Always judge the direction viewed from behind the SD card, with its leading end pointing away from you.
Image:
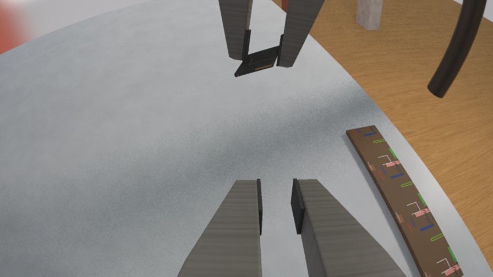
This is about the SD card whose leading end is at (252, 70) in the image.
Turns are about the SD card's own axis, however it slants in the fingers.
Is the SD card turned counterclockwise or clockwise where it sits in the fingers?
Clockwise
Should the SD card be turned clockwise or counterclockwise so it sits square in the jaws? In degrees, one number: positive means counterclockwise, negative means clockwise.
27
